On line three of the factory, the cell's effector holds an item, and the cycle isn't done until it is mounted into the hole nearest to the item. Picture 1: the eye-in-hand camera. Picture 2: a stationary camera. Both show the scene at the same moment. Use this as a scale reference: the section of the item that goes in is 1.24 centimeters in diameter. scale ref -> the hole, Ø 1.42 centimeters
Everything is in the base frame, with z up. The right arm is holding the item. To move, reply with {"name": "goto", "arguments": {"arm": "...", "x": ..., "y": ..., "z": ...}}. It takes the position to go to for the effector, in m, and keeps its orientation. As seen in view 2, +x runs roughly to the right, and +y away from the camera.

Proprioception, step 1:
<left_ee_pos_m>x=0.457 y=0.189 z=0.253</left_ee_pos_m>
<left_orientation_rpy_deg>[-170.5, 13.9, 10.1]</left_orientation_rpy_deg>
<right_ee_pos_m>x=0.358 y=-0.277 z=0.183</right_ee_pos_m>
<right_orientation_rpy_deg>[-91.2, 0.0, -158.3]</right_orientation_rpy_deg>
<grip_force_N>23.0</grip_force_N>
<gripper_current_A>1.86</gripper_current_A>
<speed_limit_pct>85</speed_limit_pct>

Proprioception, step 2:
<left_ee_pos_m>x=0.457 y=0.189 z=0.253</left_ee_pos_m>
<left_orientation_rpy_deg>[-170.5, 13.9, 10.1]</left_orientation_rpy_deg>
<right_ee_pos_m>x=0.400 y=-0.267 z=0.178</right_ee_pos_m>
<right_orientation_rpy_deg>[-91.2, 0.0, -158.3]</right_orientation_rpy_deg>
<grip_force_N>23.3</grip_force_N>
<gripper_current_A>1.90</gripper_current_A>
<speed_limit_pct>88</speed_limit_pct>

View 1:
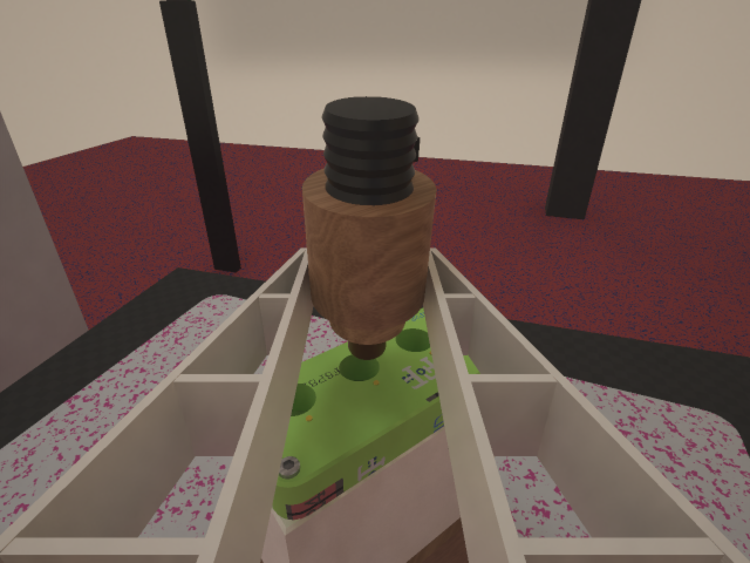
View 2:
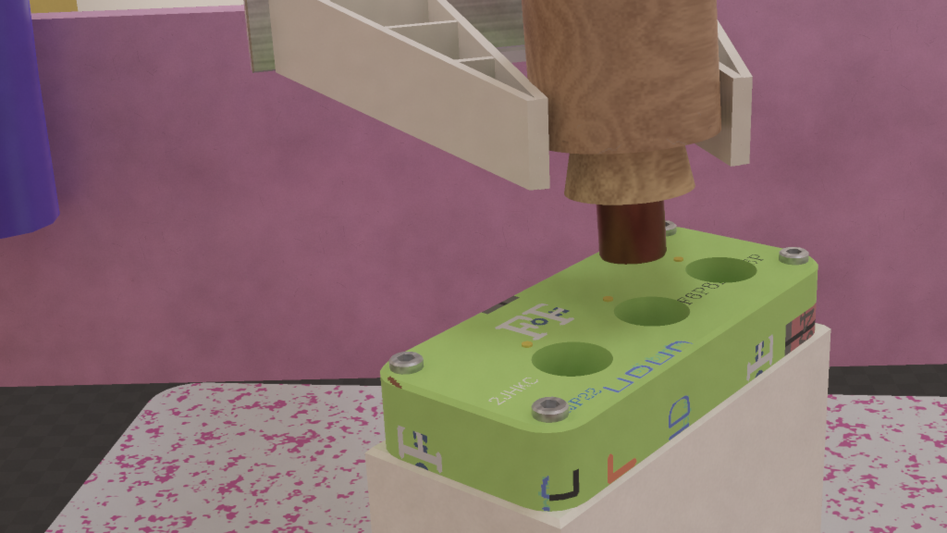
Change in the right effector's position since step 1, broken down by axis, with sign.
x=0.042 y=0.010 z=-0.005
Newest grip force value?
23.3 N
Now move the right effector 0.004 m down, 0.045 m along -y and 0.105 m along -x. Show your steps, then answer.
Now at x=0.400 y=-0.267 z=0.178
Move by x=-0.105 y=-0.045 z=-0.004
x: 0.400 - 0.105 = 0.295
y: -0.267 - 0.045 = -0.312
z: 0.178 - 0.004 = 0.174
Answer: {"name": "goto", "arguments": {"arm": "right", "x": 0.295, "y": -0.312, "z": 0.174}}
